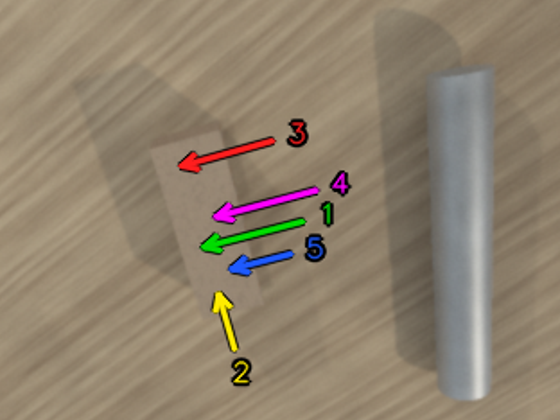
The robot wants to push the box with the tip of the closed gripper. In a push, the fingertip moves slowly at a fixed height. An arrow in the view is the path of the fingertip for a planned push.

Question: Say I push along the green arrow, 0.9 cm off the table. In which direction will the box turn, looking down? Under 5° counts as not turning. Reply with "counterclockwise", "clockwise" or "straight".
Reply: clockwise
